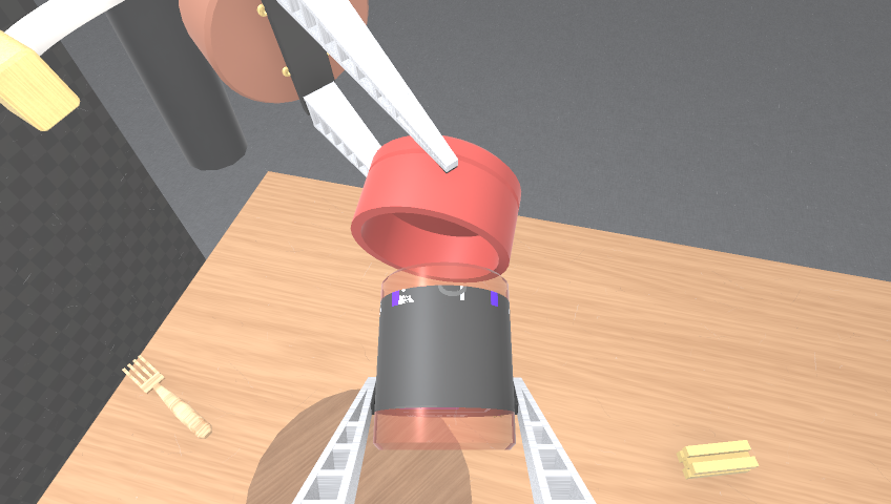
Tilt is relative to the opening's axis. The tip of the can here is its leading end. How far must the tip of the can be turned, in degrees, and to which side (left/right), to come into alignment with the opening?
12 degrees, right

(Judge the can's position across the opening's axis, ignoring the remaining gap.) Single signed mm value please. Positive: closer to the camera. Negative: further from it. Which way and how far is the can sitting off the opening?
-9

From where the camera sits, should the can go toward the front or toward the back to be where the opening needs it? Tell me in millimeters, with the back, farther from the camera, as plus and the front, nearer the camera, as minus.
-9 mm

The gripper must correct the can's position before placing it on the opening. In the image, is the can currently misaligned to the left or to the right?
To the right
